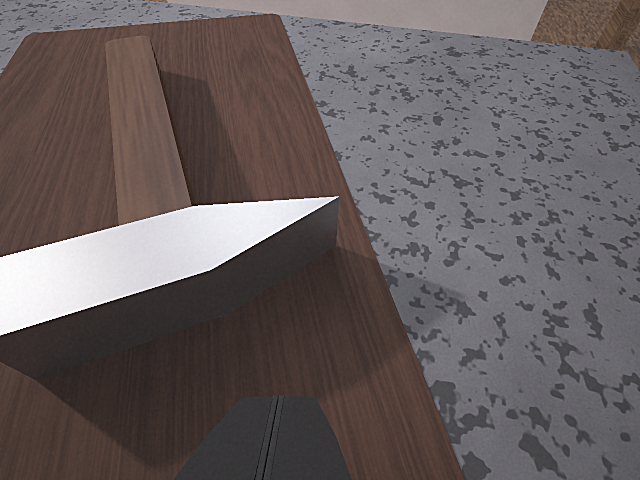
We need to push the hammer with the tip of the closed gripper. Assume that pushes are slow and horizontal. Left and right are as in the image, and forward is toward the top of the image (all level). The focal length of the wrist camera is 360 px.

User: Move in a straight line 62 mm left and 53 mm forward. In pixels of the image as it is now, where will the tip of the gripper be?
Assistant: (114, 242)

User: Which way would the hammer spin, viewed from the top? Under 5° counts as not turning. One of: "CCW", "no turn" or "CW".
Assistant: CW

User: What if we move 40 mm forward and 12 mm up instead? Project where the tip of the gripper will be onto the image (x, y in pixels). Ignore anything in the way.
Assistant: (285, 252)

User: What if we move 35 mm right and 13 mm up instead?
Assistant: (425, 389)

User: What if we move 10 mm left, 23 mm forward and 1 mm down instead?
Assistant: (250, 324)

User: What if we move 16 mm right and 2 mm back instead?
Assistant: (339, 413)

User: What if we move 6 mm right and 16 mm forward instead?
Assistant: (302, 346)
